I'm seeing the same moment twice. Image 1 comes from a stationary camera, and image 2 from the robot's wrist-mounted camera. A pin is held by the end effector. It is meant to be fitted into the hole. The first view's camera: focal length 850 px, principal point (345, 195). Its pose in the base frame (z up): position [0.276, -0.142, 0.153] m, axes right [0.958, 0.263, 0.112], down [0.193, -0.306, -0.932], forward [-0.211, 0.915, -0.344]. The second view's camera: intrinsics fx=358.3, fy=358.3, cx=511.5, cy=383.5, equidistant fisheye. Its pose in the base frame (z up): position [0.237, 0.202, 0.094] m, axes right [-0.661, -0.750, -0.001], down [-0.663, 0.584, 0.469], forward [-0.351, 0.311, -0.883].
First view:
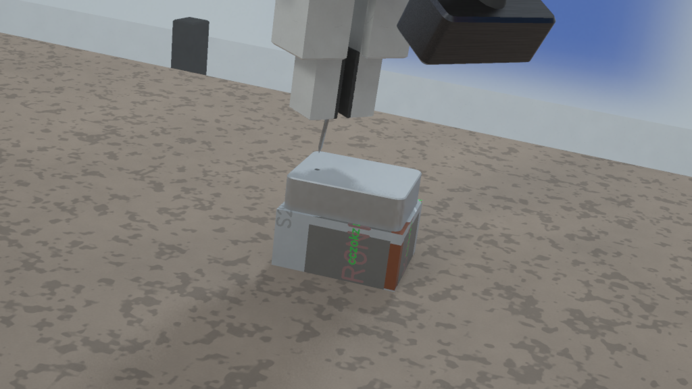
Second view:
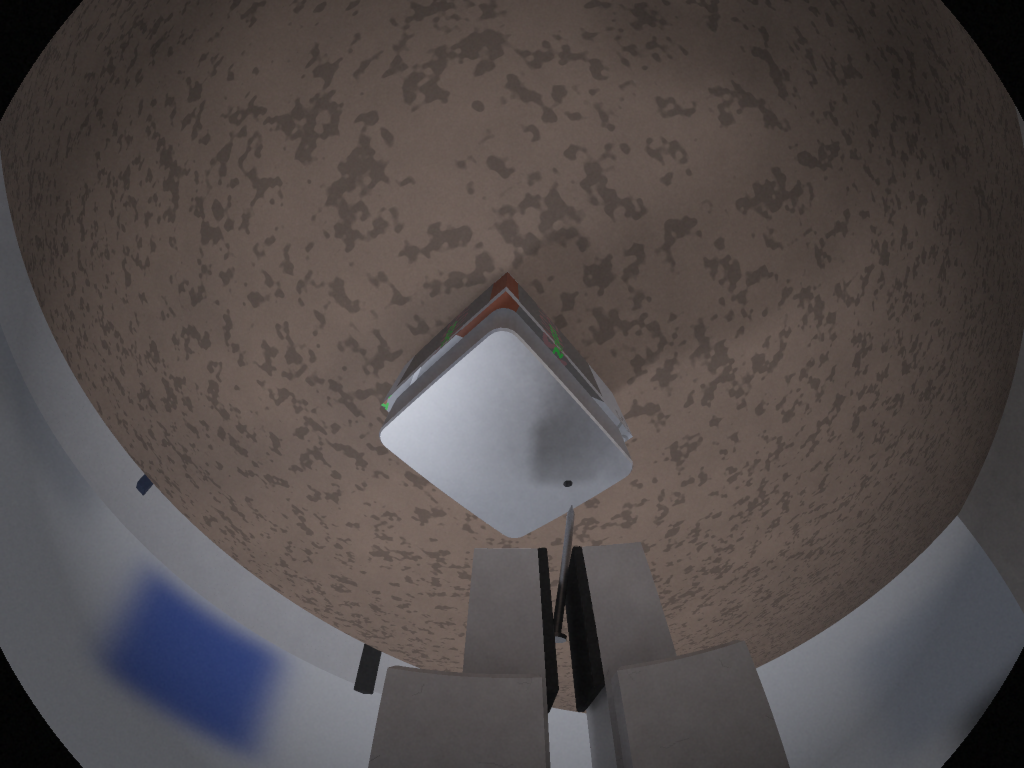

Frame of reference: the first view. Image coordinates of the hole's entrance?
(317, 169)

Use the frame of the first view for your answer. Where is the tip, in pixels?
(318, 153)

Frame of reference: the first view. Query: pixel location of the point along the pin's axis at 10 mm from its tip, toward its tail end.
(323, 133)

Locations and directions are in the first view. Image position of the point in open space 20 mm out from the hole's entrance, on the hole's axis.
(321, 130)

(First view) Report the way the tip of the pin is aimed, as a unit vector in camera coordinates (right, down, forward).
[-0.24, 0.95, 0.19]

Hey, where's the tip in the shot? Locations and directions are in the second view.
(571, 505)

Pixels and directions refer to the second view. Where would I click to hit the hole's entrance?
(567, 483)

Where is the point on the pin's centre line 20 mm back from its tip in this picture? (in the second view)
(564, 569)

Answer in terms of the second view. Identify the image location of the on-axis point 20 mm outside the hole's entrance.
(577, 539)

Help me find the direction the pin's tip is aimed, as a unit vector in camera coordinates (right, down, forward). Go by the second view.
[0.19, -0.50, 0.84]

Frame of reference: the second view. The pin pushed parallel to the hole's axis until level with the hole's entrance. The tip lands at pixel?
(568, 483)

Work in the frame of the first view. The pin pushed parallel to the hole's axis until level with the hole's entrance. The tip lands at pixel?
(317, 169)

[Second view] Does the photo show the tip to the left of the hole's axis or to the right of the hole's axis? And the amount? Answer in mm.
0.0 mm
